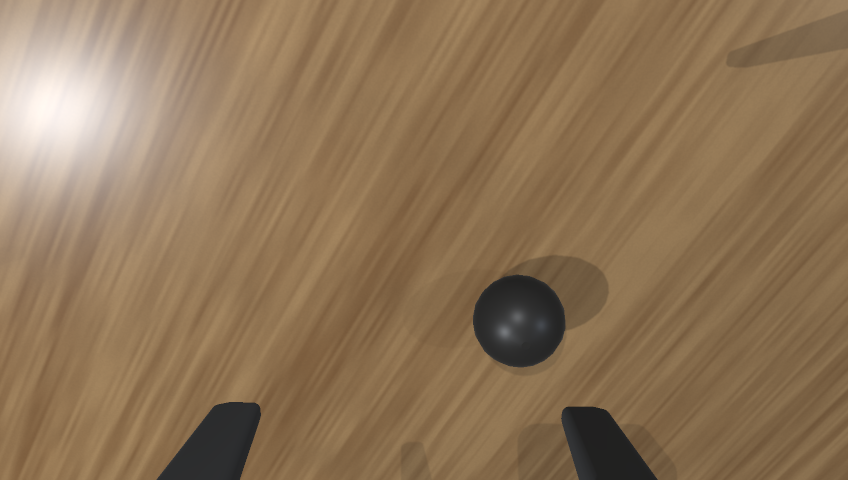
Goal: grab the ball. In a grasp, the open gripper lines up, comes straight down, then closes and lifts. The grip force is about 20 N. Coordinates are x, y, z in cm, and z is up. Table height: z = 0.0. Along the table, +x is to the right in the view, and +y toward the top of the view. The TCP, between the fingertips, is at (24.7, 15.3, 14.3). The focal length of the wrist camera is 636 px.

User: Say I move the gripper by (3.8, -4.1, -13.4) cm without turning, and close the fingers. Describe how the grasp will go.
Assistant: A finger catches its edge, and pushes it aside.

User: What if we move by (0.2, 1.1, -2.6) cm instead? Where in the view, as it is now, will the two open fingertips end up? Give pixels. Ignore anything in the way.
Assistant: (297, 273) and (547, 277)

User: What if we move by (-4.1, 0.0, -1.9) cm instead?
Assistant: (60, 344) and (315, 348)
